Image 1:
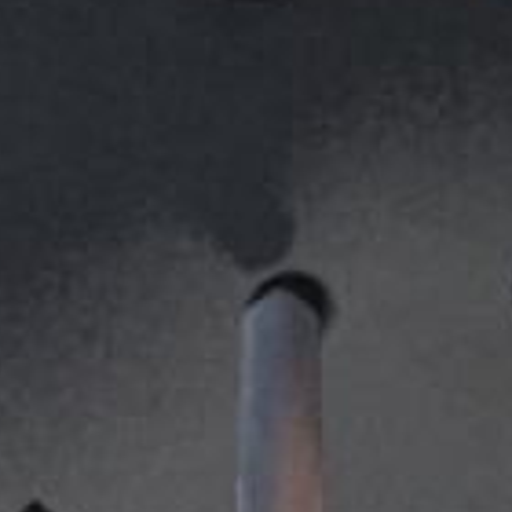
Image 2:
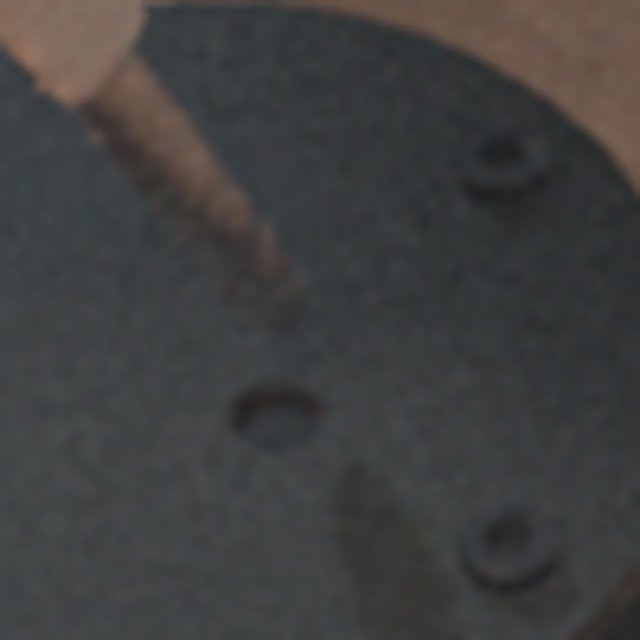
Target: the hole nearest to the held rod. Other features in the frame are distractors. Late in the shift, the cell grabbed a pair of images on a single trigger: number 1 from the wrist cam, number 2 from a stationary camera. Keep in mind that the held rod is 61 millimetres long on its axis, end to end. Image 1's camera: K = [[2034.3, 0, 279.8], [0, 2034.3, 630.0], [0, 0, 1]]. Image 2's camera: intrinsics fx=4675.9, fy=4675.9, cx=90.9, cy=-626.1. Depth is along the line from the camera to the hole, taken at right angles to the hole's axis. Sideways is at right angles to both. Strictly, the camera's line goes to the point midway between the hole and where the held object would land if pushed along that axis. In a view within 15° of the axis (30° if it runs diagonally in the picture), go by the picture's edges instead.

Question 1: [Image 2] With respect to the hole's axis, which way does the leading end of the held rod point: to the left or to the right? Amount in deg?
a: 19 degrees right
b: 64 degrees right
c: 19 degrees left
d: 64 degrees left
a
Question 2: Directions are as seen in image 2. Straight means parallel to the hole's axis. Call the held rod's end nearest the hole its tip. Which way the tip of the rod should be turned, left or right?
It should be turned to the left.
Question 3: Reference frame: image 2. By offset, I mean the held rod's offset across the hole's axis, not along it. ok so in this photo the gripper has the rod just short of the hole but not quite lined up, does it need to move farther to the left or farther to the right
farther to the left
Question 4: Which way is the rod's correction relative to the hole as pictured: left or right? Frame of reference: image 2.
Left
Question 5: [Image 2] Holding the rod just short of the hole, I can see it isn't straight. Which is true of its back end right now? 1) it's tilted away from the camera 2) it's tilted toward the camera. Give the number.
2
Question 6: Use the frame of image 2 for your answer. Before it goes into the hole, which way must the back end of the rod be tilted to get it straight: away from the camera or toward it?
The back end must be tilted 6° away from the camera.
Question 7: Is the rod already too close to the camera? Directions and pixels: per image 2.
No
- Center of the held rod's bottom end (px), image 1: (280, 297)
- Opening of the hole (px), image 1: (291, 313)
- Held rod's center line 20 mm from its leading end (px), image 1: (280, 487)
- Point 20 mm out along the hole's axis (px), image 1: (333, 419)
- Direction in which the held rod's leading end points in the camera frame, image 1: [0.00, -0.76, 0.66]
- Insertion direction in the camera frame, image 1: [-0.14, -0.50, 0.85]
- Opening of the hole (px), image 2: (277, 414)
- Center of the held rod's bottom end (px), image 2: (288, 320)
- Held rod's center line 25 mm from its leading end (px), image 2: (136, 123)
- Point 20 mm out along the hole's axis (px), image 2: (249, 213)
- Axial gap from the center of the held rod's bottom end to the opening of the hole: 5.5 mm
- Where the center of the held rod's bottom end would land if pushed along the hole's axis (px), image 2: (295, 374)
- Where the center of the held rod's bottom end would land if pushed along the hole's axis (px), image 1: (270, 271)
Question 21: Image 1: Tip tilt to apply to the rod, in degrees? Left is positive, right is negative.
+14°
